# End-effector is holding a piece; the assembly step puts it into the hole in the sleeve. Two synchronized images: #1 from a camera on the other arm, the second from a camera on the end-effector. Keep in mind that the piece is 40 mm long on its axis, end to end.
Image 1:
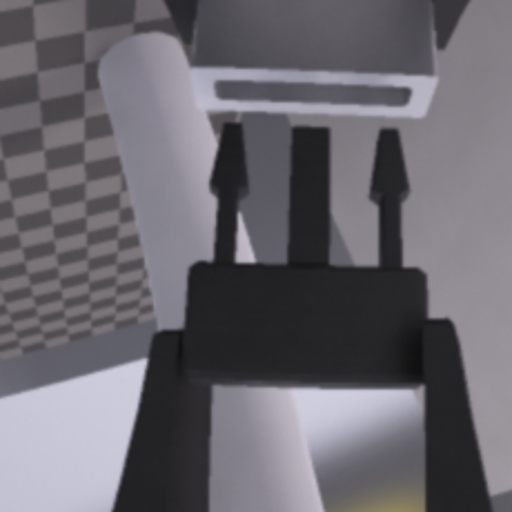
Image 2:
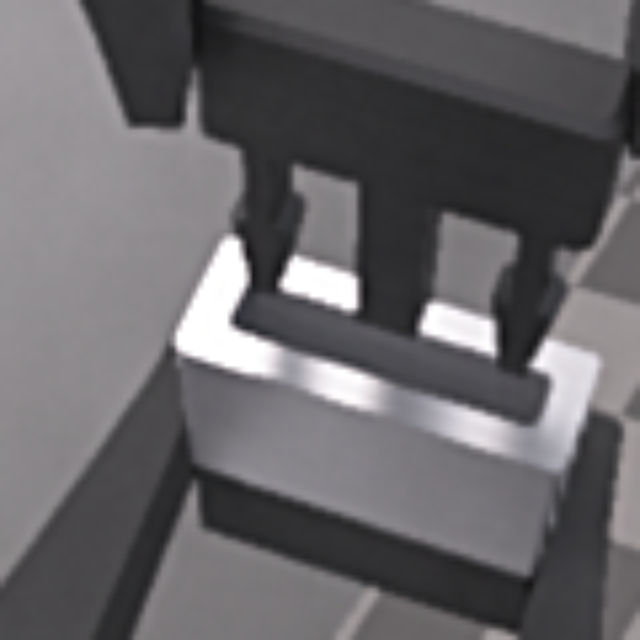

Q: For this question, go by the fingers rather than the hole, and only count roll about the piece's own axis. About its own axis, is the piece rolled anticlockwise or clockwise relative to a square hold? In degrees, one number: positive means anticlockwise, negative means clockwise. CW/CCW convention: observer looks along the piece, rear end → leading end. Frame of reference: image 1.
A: -16

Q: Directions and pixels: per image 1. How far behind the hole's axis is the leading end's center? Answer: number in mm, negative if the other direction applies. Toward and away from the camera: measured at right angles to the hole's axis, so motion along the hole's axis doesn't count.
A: 0.0
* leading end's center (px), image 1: [310, 132]
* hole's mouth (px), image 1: [312, 93]
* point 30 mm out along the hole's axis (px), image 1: [308, 271]
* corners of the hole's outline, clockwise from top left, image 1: [212, 79], [413, 87], [407, 107], [215, 100]
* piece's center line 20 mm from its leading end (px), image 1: [308, 252]
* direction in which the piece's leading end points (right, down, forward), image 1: [0.01, -0.90, 0.43]
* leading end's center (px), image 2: [393, 312]
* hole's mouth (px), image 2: [388, 351]
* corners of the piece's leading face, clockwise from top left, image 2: [265, 247], [542, 335], [525, 379], [245, 289]
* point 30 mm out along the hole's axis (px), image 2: [402, 163]
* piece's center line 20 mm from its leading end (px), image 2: [402, 185]
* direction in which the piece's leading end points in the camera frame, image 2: [-0.04, 0.50, 0.86]
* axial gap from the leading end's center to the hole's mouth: 7.2 mm
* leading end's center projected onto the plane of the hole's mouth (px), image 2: [390, 352]
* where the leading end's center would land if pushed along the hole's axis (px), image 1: [311, 93]
